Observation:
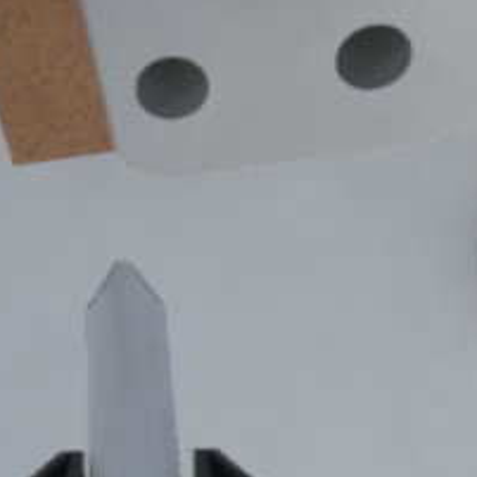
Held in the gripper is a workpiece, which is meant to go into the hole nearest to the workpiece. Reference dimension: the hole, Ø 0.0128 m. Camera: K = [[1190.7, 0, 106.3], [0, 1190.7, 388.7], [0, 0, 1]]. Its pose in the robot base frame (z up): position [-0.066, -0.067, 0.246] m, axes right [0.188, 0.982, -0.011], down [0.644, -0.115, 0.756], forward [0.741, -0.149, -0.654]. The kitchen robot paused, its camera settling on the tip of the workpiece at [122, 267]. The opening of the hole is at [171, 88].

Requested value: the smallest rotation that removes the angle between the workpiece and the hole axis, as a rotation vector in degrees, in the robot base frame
[3, 1, 0]

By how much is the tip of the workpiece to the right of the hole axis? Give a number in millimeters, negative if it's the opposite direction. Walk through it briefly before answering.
Tip at [122, 267], hole at [171, 88]
Gap along the axis ≈ 35.7 mm
Pushed straight in, it lands at [123, 128]
Its miss has a component of 49.4 px left
Scale that way ≈ 5.7 px/mm
Offset = 49.4 / 5.7 = 8.7 mm
So: -8.7

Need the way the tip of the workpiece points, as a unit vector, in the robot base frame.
[0.02, -0.05, -1.00]

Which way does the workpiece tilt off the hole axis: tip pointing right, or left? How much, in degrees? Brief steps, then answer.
Tip at [122, 267]
30 mm back along its center line: [131, 409]
If it were straight, that would be at [122, 412]
The difference has a component of 9.0 px right
At about 7.05 px/mm, that's 9.0 / 7.05 = 1.3 mm
Its tail end leans asin(1.3 / 30) = 2° that way, so its tip points left
So: 2 degrees left

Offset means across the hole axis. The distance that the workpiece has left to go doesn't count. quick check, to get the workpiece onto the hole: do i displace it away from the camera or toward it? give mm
toward the camera, 8.2 mm

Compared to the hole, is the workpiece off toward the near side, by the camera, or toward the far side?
Toward the far side, 8.2 mm.

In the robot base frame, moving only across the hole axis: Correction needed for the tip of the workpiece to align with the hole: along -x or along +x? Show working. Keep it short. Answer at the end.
Move right ≈ 8.7 mm, along [0.15, 0.99, 0.00]
Move to the far side ≈ -8.2 mm, along [0.99, -0.15, 0.00]
x: 8.7 × 0.15 + -8.2 × 0.99 = -6.8 mm
So: -x

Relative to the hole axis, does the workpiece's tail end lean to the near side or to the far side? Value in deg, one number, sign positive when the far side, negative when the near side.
-1

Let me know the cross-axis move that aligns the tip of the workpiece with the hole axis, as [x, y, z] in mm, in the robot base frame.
[-6.8, 9.8, 0.0]

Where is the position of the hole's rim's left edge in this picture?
[134, 89]

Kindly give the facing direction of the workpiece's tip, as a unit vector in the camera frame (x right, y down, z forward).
[-0.03, -0.74, 0.67]

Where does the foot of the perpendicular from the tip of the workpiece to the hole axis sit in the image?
[177, 226]
